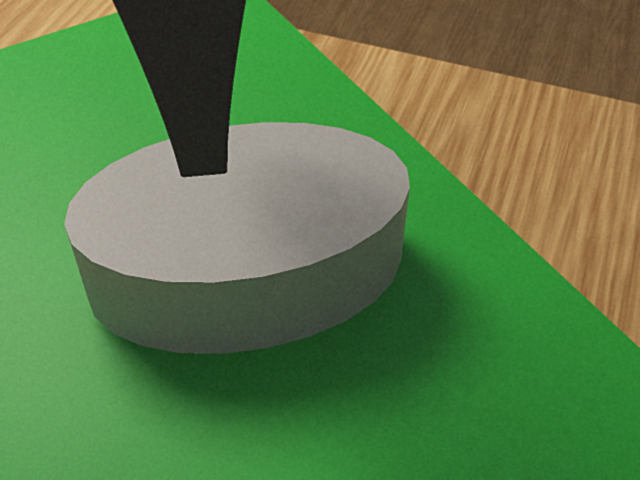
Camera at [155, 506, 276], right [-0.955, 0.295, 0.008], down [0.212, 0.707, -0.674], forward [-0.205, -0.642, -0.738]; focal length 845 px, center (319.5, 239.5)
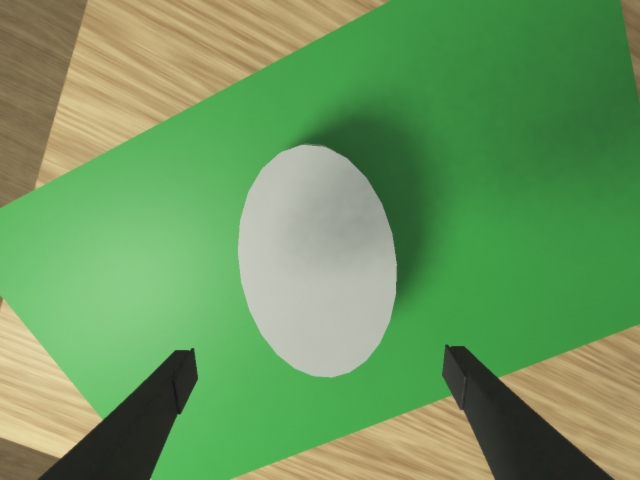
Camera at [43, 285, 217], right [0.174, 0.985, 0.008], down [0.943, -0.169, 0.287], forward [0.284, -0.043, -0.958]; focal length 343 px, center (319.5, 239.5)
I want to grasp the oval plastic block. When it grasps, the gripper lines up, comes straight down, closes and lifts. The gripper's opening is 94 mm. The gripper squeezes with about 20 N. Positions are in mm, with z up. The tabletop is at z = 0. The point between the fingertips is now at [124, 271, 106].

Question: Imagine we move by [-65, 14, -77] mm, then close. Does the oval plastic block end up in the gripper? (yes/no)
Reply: no
